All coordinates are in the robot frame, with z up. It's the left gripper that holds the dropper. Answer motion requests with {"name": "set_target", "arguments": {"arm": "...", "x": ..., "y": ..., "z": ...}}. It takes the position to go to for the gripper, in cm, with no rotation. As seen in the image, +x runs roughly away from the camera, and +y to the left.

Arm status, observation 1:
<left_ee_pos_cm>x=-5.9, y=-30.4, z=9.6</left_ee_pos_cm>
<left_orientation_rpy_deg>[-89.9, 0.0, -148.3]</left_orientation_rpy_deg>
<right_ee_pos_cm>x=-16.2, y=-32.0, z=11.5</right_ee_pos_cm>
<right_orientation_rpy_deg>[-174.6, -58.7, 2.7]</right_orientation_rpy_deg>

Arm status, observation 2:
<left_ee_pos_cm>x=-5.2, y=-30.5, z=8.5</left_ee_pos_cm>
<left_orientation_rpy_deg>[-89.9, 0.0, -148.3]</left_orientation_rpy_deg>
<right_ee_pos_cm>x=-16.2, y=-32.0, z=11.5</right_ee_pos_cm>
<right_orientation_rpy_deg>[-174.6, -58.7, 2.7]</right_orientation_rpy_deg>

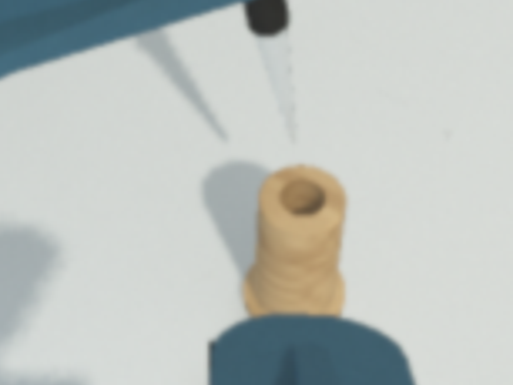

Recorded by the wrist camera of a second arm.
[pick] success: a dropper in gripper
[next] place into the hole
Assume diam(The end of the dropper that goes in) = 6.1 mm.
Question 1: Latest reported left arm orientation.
[-89.9, 0.0, -148.3]
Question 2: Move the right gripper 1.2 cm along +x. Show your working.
Now at x=-16.2, y=-32.0, z=11.5
Move by x=1.2, y=0.0, z=0.0
x: -16.2 + 1.2 = -15.0
y: -32.0 + 0.0 = -32.0
z: 11.5 + 0.0 = 11.5
Answer: {"name": "set_target", "arguments": {"arm": "right", "x": -15.0, "y": -32.0, "z": 11.5}}
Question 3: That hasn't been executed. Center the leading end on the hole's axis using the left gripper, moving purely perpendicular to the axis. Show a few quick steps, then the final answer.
Now at x=-5.2, y=-30.5, z=8.5
Move by x=-0.9, y=-0.3, z=0.0
x: -5.2 - 0.9 = -6.1
y: -30.5 - 0.3 = -30.8
z: 8.5 + 0.0 = 8.5
Answer: {"name": "set_target", "arguments": {"arm": "left", "x": -6.1, "y": -30.8, "z": 8.5}}
